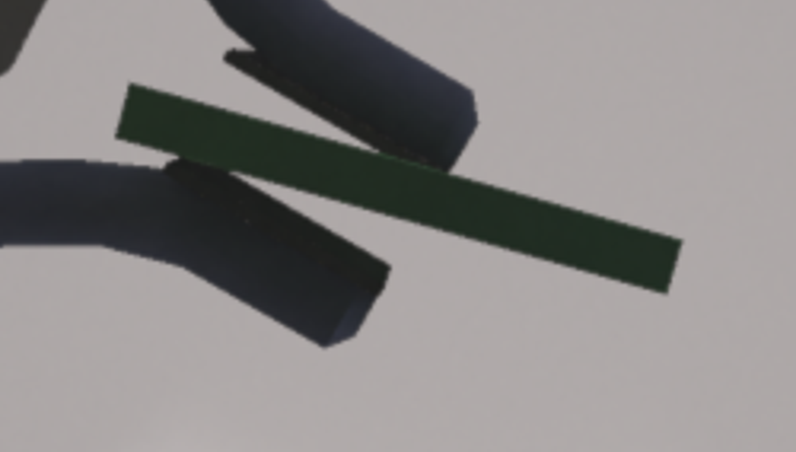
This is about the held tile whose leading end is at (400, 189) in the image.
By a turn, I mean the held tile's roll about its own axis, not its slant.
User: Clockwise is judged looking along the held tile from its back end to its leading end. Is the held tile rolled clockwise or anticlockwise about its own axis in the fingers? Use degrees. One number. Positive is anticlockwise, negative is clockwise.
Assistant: -14.3
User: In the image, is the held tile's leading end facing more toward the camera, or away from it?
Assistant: toward
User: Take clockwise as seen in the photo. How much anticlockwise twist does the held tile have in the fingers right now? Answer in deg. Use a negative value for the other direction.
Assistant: 14.3
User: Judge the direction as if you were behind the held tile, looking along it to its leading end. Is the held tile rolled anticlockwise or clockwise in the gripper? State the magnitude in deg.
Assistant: clockwise, 14.3°
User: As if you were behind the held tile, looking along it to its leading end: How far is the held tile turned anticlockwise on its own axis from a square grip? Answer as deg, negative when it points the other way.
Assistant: -14.3
